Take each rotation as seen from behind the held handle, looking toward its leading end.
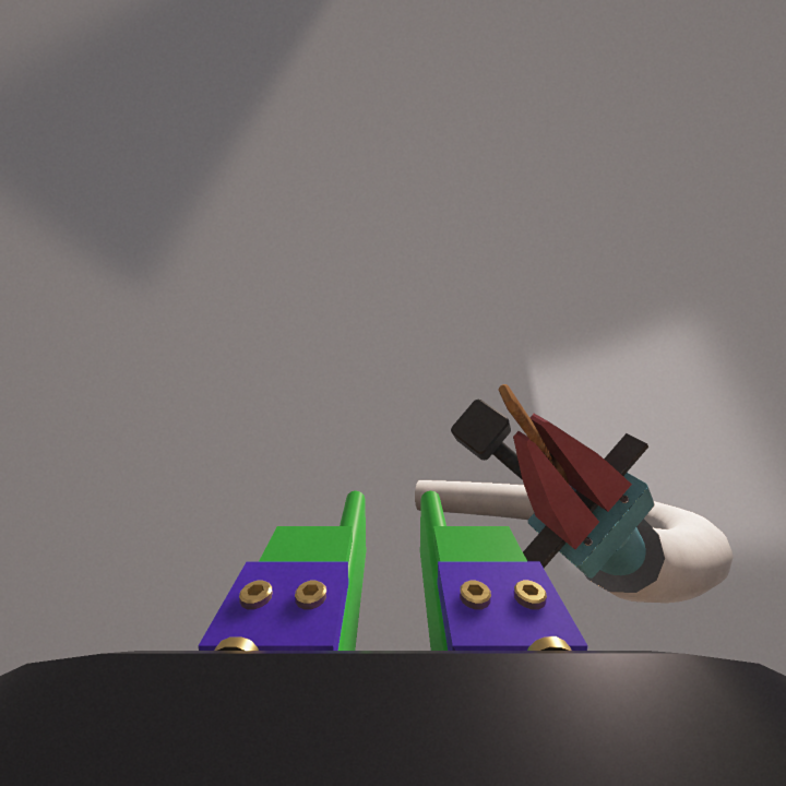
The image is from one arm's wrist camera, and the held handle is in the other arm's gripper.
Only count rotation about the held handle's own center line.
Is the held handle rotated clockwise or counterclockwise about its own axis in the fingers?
Counterclockwise
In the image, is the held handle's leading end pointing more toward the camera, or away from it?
Toward
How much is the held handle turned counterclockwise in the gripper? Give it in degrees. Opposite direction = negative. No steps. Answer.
+28
